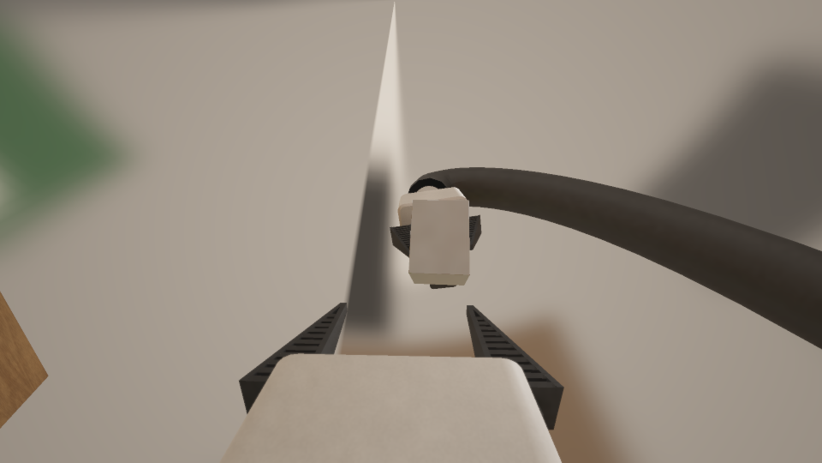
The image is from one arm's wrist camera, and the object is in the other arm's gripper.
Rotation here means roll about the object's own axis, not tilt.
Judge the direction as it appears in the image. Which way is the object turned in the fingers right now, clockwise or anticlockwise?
clockwise

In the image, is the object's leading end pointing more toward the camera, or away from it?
toward

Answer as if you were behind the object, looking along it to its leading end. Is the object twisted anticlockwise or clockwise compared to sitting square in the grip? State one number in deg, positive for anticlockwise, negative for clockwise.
9.3

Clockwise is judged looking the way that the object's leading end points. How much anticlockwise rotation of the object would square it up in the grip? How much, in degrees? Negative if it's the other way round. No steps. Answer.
-9.3
